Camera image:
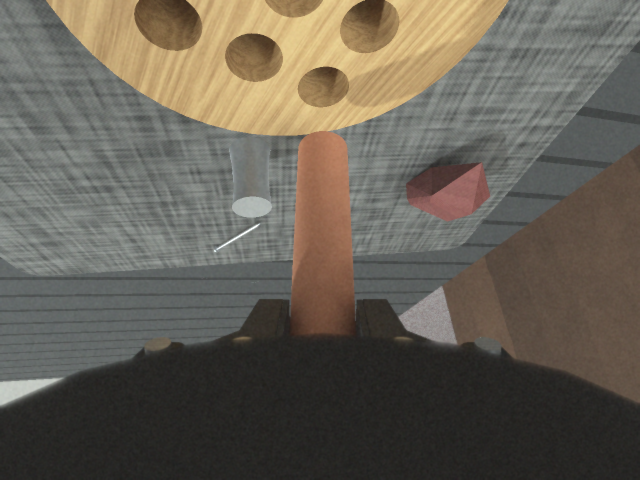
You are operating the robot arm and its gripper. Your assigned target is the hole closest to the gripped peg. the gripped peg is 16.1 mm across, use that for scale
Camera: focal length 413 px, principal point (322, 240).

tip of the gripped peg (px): (322, 150)
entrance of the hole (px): (323, 88)
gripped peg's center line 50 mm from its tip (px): (322, 284)
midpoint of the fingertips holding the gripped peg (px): (322, 327)
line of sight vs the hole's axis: 43 degrees
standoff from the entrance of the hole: 21.9 mm
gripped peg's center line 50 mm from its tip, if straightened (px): (343, 293)
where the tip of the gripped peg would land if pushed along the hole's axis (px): (315, 101)
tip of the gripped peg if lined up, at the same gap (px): (331, 137)

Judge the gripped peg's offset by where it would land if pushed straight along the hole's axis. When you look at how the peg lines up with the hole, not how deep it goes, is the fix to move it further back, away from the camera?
No

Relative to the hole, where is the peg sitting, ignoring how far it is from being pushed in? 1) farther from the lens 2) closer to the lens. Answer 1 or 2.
1

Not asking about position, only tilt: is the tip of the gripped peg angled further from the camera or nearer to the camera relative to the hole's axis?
further

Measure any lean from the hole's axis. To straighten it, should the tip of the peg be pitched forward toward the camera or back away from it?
The tip should be pitched forward toward the camera.

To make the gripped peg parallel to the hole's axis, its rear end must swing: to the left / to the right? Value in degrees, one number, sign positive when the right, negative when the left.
5

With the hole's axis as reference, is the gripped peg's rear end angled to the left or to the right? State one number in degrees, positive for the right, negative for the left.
-5
